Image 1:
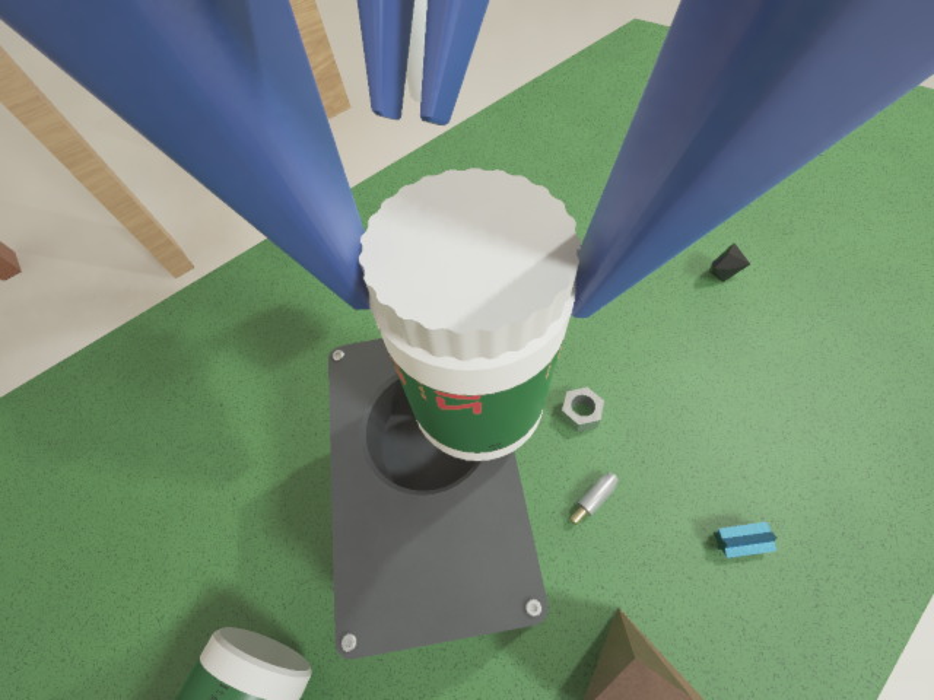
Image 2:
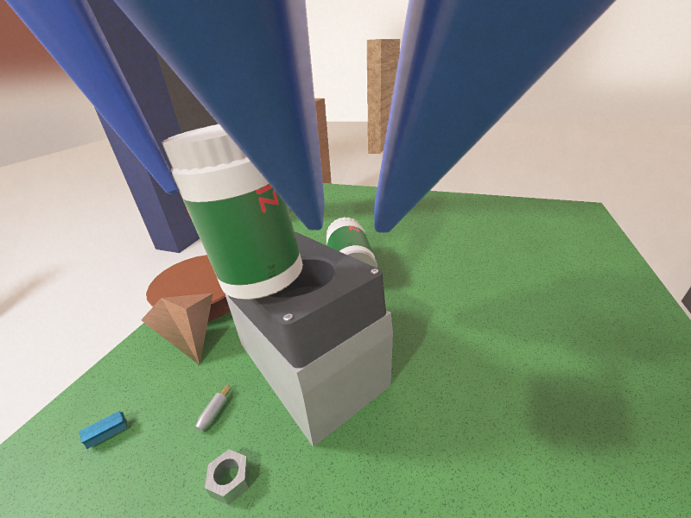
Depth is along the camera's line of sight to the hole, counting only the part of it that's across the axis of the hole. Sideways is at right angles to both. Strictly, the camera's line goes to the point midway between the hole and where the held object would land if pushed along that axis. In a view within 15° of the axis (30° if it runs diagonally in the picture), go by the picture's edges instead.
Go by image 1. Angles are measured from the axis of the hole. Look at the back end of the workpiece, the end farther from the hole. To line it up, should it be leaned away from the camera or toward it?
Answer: Toward it
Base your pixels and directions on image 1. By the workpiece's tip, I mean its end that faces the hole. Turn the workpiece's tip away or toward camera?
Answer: away
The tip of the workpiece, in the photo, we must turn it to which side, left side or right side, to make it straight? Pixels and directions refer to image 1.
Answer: right
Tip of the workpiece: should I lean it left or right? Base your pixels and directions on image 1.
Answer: Right.
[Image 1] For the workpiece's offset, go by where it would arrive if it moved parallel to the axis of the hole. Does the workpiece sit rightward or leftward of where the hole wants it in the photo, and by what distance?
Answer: Rightward, 25.6 mm
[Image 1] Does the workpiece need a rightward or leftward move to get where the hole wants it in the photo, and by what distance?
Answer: Leftward, 25.6 mm
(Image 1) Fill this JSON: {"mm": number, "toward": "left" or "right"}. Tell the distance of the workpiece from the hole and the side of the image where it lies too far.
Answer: {"mm": 25.6, "toward": "right"}
